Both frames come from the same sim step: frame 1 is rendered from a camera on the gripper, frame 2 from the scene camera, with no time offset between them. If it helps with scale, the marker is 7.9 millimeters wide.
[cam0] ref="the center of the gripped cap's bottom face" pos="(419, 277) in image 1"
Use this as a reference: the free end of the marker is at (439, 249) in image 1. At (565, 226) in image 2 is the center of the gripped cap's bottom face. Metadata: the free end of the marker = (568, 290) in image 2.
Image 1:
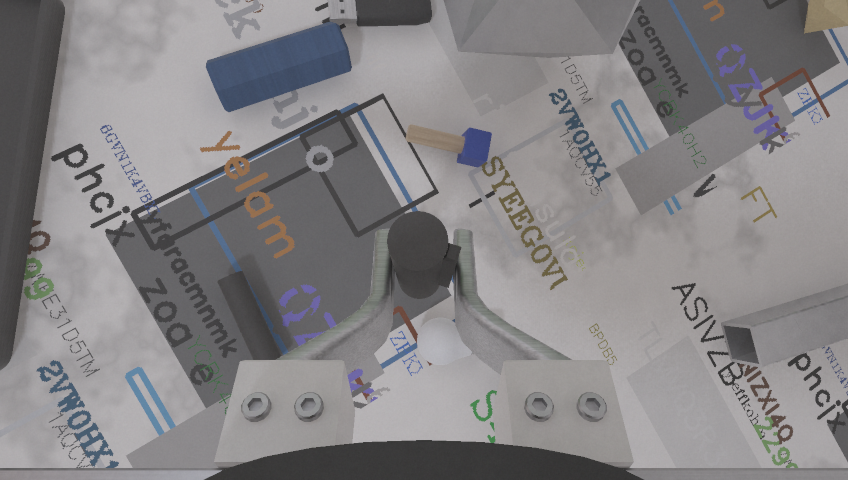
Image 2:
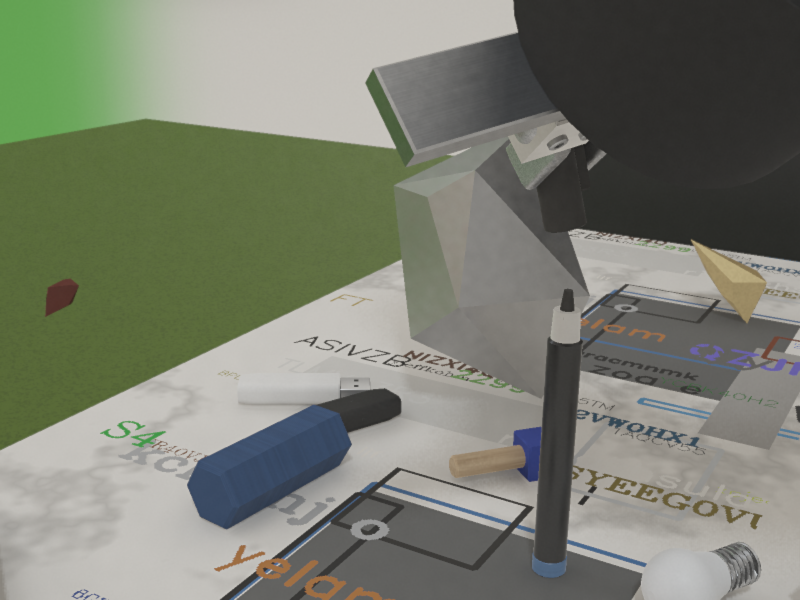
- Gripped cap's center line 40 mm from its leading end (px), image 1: (417, 240)
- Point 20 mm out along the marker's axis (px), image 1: (455, 244)
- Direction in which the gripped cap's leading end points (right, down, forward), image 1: [0.00, 0.23, 0.97]
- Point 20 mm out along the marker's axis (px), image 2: (573, 216)
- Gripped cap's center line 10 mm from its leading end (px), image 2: (558, 187)
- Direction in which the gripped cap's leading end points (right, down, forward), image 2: [0.21, 0.94, 0.27]
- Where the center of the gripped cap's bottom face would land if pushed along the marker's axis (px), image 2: (560, 304)
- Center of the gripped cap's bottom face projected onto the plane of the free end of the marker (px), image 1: (407, 277)
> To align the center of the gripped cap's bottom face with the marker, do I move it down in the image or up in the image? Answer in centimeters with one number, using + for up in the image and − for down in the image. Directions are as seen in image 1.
+0.8
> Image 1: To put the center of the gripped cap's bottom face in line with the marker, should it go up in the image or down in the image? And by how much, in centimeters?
Up, 0.8 cm
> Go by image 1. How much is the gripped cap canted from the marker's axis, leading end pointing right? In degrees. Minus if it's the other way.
+10
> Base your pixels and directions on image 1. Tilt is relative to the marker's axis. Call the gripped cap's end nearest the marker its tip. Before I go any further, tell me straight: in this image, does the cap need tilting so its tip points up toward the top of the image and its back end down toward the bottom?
Yes
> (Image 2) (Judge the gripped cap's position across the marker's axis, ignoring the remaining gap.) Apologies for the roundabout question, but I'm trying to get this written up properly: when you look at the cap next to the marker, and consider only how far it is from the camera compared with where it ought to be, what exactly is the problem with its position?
It's too close to the camera
